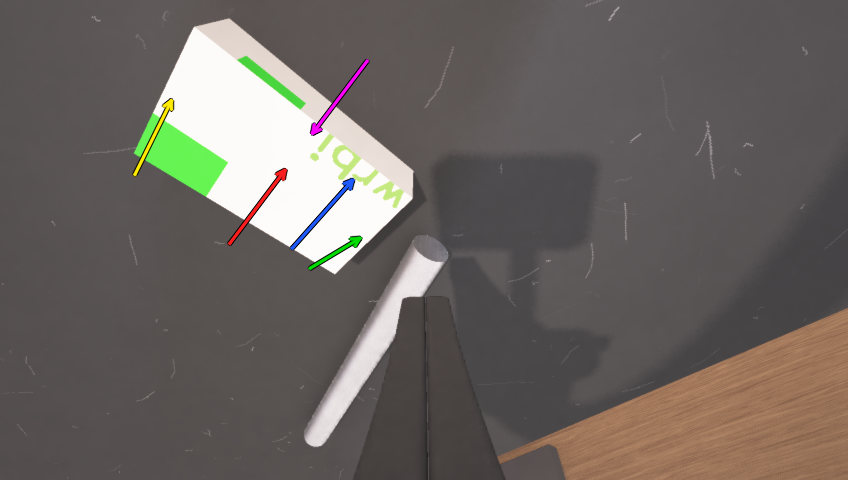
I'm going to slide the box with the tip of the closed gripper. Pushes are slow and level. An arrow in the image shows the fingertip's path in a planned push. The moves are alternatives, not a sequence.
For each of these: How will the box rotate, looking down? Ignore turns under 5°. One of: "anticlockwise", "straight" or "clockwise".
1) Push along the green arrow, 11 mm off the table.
anticlockwise
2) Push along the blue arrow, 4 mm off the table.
anticlockwise
